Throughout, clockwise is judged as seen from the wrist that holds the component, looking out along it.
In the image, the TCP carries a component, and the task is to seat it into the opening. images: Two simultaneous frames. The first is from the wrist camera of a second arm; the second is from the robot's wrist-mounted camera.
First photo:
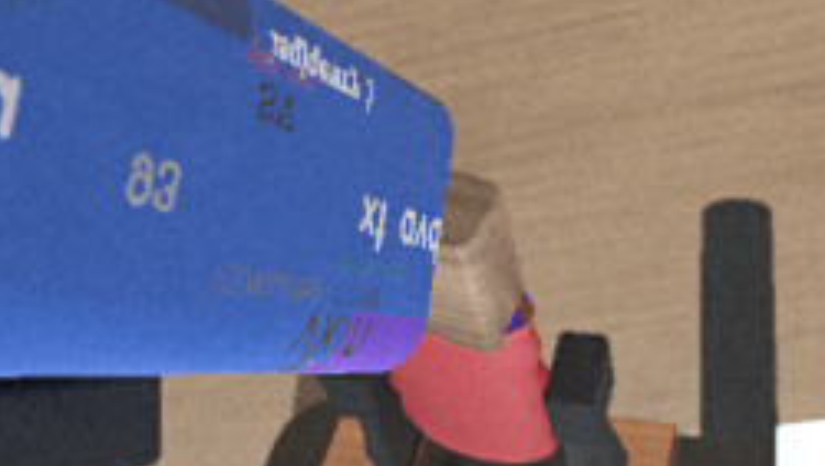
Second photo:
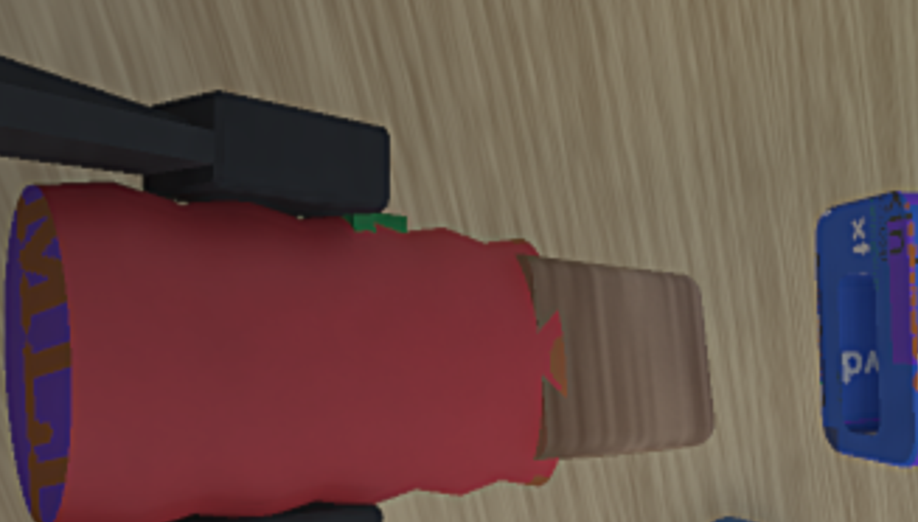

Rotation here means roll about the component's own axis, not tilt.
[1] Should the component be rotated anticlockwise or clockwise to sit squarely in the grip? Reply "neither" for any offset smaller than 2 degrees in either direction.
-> Clockwise

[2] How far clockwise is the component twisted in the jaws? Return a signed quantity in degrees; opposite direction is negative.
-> -9

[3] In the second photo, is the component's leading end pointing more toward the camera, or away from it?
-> Away
